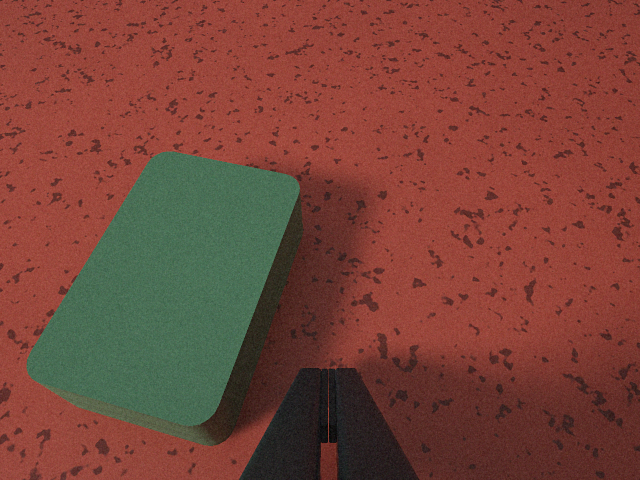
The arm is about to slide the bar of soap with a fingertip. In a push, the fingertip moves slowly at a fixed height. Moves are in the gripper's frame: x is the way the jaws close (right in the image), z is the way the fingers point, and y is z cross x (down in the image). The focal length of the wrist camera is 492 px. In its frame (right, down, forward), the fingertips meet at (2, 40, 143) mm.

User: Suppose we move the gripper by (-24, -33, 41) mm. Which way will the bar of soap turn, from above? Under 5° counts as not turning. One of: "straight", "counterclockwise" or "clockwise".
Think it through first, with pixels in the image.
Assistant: The push goes from (328, 376) to (259, 229).
In the image, it goes mostly up.
The center of mass is at (187, 284).
The push's line passes right of the center of mass.
Pushing up, right of the center of mass, turns it counterclockwise.
Answer: counterclockwise

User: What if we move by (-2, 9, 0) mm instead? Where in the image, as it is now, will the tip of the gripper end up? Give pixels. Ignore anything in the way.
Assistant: (320, 402)
